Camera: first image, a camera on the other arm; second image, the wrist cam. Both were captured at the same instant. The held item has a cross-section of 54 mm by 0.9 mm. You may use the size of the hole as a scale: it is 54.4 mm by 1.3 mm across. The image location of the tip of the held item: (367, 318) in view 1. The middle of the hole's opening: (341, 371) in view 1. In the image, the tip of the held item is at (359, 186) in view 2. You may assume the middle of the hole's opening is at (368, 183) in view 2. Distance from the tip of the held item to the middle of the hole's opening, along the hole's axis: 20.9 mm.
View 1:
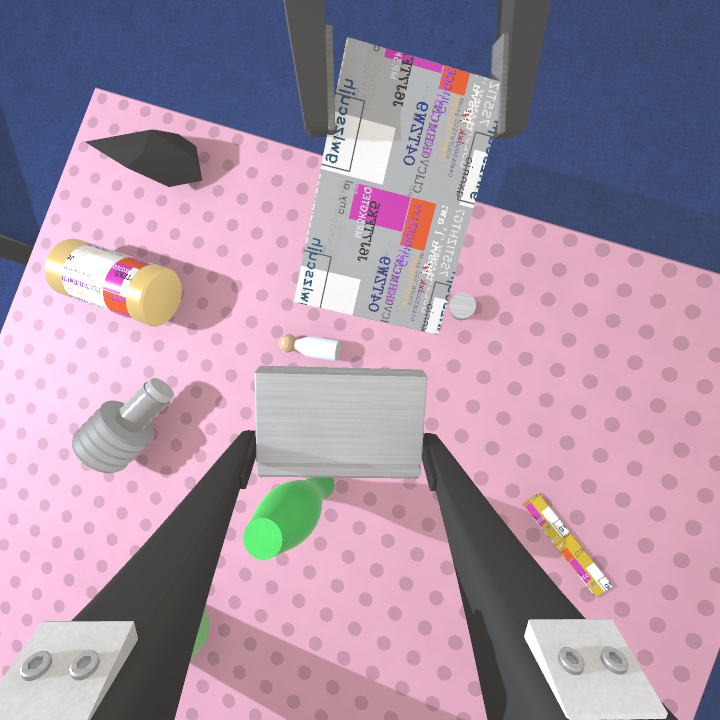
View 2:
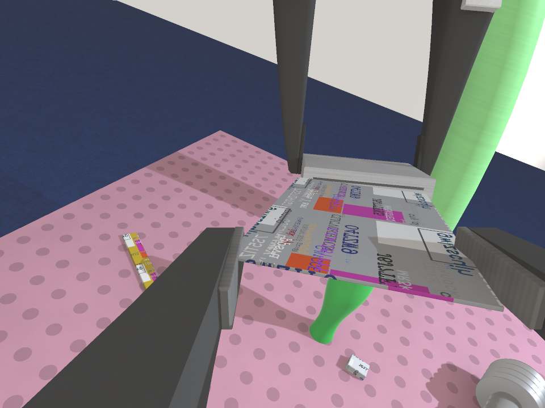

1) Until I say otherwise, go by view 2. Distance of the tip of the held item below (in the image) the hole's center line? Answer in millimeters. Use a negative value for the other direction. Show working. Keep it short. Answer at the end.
Tip at (359, 186), hole at (368, 183)
Gap along the axis ≈ 20.9 mm
Pushed straight in, it lands at (351, 175)
Its miss has a component of 8.2 px toward the top of the picture
Scale that way ≈ 1.99 px/mm
Offset = 8.2 / 1.99 = 4.1 mm
Answer: -4.1
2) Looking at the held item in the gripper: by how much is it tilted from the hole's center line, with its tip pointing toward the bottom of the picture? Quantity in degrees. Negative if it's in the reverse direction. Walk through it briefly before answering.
Tip at (359, 186)
50 mm back along its center line: (357, 223)
If it were straight, that would be at (390, 228)
The difference has a component of 3.8 px toward the top of the picture
At about 3.18 px/mm, that's 3.8 / 3.18 = 1.2 mm
Its tail end leans asin(1.2 / 50) = 1° that way, so its tip points toward the bottom of the picture
Answer: 1
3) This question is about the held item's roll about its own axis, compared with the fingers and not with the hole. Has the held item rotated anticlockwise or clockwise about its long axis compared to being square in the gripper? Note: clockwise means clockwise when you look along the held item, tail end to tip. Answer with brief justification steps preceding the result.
Across its tip, its midline runs from (301, 178) to (422, 194)
Square in the fingers, that would run from (300, 182) to (423, 189)
So it's rolled about 5° clockwise
Answer: Clockwise
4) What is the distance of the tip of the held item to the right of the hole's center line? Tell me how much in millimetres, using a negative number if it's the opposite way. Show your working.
Tip at (359, 186), hole at (368, 183)
Gap along the axis ≈ 20.9 mm
Pushed straight in, it lands at (351, 175)
Its miss has a component of 17.2 px to the left
Scale that way ≈ 2.06 px/mm
Offset = 17.2 / 2.06 = 8.3 mm
Answer: -8.3
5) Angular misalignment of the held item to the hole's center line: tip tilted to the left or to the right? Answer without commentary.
Right
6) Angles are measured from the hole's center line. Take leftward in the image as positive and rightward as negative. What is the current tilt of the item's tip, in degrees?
-11°
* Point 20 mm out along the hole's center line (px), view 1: (343, 319)
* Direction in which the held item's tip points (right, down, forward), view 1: [-0.23, 0.95, 0.21]
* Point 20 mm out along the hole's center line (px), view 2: (377, 194)
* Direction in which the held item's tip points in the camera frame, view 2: [0.25, -0.26, 0.93]
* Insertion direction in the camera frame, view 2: [0.05, -0.29, 0.95]
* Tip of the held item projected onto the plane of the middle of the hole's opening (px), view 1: (364, 374)
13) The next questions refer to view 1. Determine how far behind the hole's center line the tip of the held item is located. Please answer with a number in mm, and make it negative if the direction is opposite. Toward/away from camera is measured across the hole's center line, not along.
-3.1
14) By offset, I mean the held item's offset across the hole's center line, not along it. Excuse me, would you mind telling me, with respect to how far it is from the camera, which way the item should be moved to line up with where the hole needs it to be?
Farther from the camera
